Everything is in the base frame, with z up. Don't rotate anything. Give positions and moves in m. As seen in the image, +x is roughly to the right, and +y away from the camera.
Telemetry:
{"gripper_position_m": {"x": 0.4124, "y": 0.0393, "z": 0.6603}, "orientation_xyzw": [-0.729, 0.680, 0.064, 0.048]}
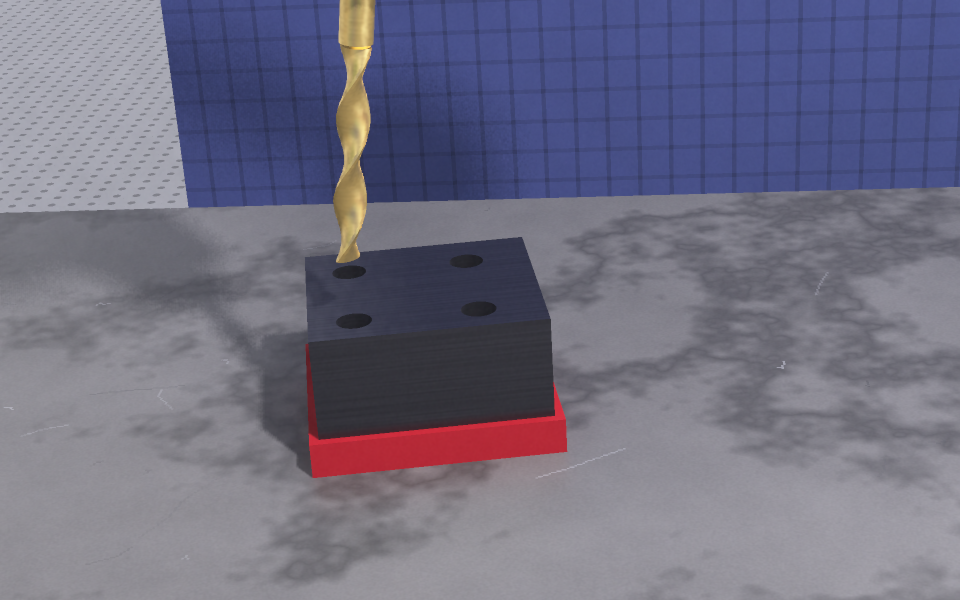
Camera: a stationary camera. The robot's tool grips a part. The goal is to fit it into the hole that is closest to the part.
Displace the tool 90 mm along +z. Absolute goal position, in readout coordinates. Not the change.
{"x": 0.4124, "y": 0.0393, "z": 0.7503}
